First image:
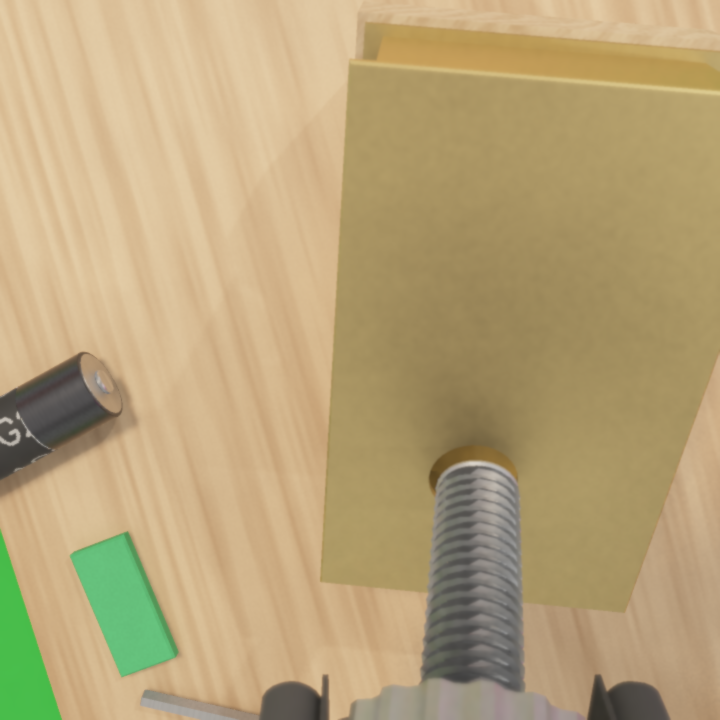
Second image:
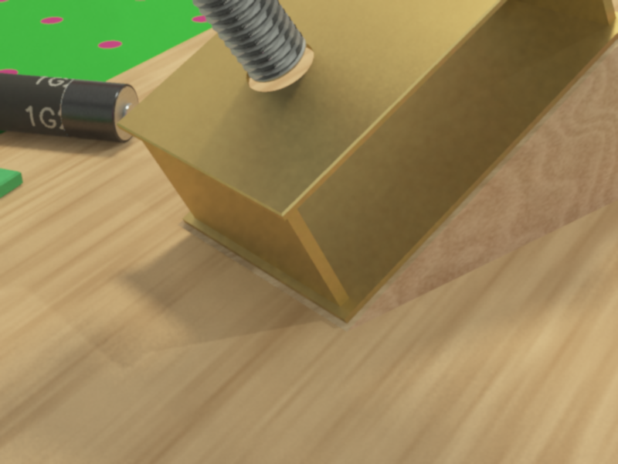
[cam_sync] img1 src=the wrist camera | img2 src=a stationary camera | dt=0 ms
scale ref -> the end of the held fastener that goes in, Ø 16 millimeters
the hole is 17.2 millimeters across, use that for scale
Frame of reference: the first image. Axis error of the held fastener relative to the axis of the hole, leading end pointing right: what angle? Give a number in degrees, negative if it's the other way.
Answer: +5

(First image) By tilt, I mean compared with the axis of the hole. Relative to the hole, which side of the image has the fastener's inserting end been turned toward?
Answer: Right

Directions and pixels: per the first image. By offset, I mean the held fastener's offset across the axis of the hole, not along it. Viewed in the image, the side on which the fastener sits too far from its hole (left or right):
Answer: Right

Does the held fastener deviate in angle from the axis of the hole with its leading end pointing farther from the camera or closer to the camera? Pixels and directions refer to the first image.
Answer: Closer

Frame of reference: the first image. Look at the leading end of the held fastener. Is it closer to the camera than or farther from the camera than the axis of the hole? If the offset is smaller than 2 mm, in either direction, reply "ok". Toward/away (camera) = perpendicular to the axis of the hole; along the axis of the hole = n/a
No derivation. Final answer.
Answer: ok

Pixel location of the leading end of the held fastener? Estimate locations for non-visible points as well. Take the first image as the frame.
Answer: (477, 487)

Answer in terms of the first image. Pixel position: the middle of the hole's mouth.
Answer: (473, 480)

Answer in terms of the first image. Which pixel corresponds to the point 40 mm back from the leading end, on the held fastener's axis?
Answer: (471, 682)

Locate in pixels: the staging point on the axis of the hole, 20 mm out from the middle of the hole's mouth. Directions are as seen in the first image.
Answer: (479, 556)

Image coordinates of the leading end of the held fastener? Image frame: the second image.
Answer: (278, 59)

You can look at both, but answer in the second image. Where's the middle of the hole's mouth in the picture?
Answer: (279, 65)

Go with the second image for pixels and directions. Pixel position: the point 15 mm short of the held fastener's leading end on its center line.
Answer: (244, 12)

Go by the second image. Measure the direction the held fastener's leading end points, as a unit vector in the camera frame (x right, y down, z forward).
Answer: [0.49, 0.58, 0.65]

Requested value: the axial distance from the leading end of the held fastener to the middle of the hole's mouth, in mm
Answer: 2.2 mm

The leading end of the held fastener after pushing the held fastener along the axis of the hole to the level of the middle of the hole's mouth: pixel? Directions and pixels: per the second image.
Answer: (282, 66)

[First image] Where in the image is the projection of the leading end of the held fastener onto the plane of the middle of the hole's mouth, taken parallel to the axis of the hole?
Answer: (476, 480)

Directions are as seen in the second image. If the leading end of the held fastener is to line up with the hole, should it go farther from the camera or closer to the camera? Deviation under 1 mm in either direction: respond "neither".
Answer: neither
